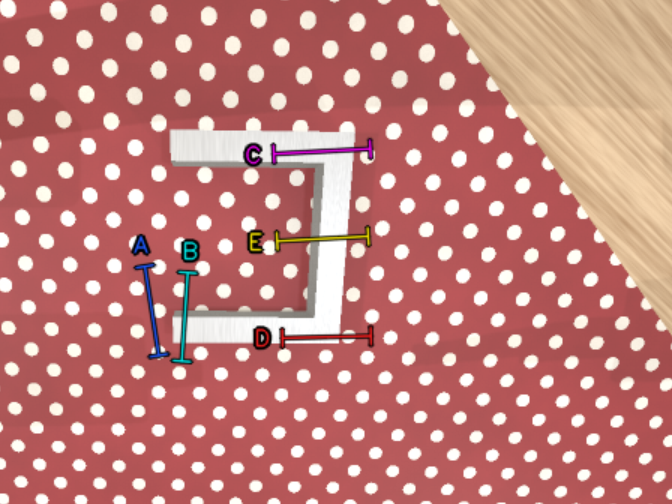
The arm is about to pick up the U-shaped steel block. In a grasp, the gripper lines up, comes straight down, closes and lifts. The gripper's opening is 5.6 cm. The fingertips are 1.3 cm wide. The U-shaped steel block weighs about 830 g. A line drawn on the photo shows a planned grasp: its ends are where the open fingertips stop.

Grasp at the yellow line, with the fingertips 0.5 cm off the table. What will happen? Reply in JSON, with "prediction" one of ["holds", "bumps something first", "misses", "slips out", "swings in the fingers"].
{"prediction": "holds"}
